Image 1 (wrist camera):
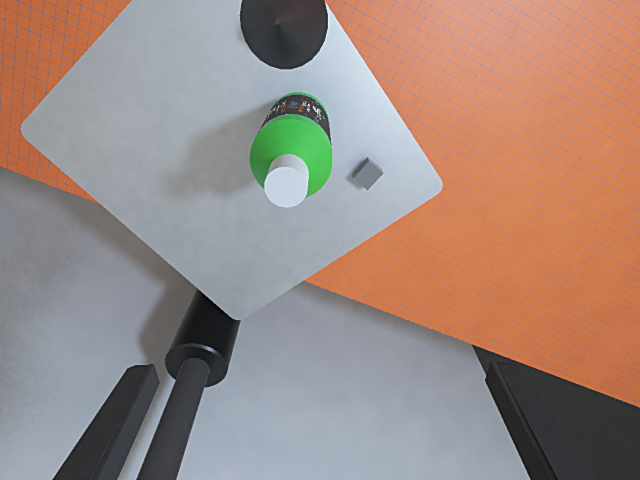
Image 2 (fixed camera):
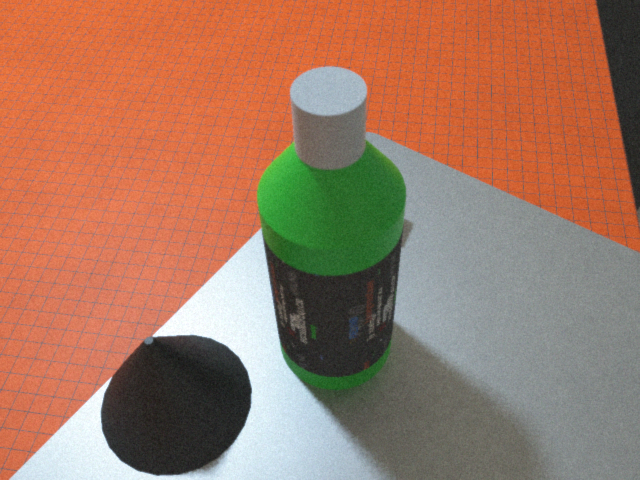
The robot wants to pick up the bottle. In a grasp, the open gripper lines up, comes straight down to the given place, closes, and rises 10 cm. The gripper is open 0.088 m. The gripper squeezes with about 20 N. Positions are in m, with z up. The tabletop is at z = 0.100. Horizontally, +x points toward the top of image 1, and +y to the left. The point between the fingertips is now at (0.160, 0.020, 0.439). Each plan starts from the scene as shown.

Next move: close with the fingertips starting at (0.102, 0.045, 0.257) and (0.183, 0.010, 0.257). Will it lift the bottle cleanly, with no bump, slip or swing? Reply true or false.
false

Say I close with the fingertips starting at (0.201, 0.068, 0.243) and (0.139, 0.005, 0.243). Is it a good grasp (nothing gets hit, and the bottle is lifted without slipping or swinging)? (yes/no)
no

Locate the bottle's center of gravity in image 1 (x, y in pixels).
(294, 143)
